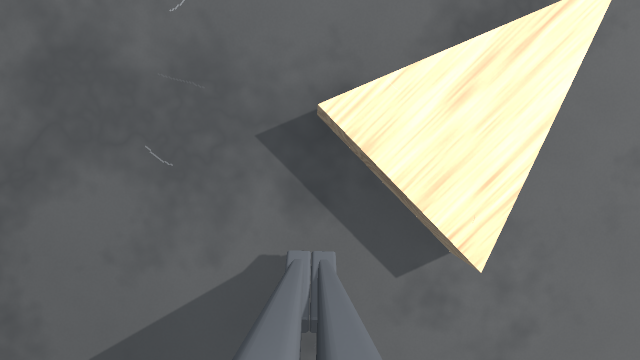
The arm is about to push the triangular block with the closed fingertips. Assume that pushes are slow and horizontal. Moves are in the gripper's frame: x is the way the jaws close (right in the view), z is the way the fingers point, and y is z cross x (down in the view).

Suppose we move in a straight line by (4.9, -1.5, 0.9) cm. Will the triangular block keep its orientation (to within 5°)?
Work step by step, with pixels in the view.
The push goes from (311, 257) to (450, 213).
In the view, it goes mostly right.
The center of mass is at (457, 123).
The push's line passes below the center of mass.
Pushing right, below the center of mass, turns it counterclockwise.
Answer: No

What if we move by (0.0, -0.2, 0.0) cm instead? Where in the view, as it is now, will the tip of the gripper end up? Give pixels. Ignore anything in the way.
(311, 253)
